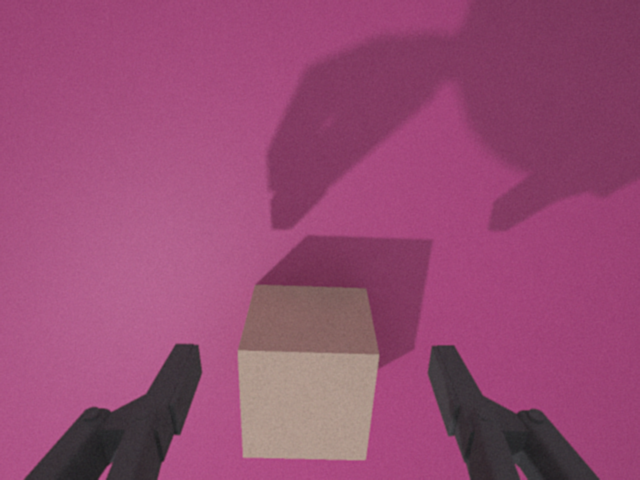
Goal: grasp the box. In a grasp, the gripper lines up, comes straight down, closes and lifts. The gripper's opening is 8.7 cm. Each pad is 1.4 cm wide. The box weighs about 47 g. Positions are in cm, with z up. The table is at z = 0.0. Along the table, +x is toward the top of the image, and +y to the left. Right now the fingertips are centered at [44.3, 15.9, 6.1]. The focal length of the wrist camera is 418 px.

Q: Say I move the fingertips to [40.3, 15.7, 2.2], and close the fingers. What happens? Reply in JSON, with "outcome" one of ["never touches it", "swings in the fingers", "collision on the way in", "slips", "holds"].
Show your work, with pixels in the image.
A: Open fingertips: [233, 368] and [404, 369]
Their height above the table: 2.2 cm
Way in: clear.
The fingers overlap it by 3.0 cm from their tips.
Width at the pads: 5.7 cm
Once gripped, the pads press on it head-on.
Weight: about 47 g
Center of mass: [307, 368], 0.4 cm horizontally from the middle of where it's gripped
The pads can hold that.
Answer: {"outcome": "holds"}

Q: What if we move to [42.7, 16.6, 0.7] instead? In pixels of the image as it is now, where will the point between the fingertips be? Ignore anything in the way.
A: [301, 311]
